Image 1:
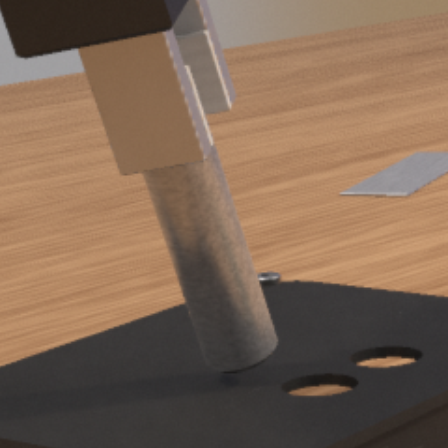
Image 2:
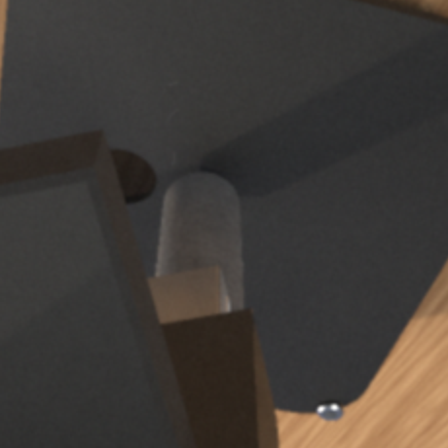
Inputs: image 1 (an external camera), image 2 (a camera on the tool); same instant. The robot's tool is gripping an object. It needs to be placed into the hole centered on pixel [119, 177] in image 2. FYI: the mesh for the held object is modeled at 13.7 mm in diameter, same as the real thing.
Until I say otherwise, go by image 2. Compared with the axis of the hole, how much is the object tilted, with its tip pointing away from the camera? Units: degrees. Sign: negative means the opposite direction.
18
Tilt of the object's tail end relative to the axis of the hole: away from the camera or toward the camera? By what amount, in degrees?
Toward, 18°
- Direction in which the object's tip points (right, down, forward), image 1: [0.24, 0.90, 0.37]
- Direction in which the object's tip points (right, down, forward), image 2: [-0.01, -0.49, 0.87]
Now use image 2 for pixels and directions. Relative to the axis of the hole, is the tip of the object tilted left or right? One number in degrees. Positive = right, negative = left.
-2
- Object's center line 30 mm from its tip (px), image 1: (196, 213)
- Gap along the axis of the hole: 4.0 mm
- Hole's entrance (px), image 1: (319, 384)
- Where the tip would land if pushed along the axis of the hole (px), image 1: (244, 377)
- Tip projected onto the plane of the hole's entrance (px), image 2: (204, 187)
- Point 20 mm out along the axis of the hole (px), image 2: (99, 257)
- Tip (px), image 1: (243, 356)
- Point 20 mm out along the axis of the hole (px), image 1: (313, 275)
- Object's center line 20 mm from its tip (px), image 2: (199, 259)
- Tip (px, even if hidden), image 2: (201, 203)
